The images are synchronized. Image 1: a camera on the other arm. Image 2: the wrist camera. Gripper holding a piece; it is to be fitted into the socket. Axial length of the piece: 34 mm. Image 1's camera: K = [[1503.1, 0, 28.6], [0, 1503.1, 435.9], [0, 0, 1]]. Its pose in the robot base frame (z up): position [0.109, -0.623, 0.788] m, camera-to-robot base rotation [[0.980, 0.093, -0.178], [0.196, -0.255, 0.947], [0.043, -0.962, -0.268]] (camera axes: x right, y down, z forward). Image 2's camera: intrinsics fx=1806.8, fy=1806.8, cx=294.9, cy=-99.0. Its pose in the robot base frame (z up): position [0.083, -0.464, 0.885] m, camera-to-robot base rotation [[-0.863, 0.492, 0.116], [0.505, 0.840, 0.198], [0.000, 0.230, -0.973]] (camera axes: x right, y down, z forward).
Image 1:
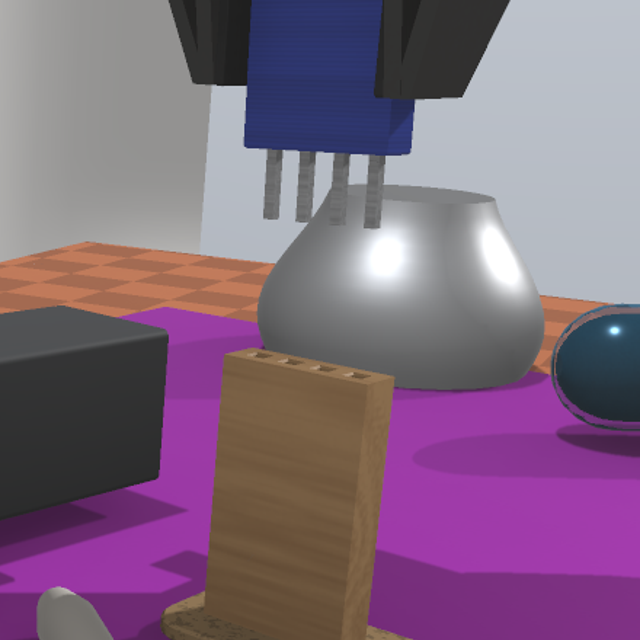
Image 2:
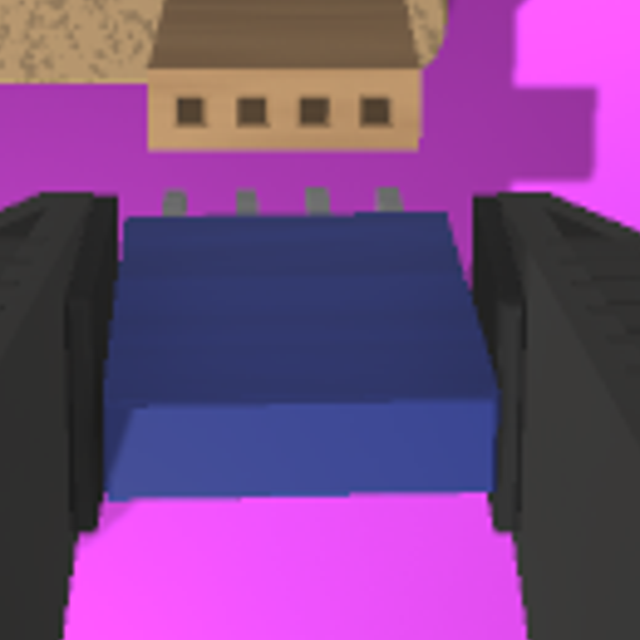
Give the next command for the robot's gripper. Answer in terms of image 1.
It's lined up and straight, so slide it straight in.
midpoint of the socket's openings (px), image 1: (307, 365)
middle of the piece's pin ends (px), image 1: (320, 223)
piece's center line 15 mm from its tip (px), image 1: (328, 107)
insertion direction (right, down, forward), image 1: [-0.04, 0.96, 0.27]
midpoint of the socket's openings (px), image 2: (283, 110)
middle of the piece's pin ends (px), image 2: (281, 197)
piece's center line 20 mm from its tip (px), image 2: (292, 330)
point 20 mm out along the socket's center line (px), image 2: (282, 206)
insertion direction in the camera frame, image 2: [0.00, -0.23, 0.97]
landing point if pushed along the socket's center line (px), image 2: (283, 106)
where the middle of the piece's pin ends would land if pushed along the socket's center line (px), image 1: (306, 365)
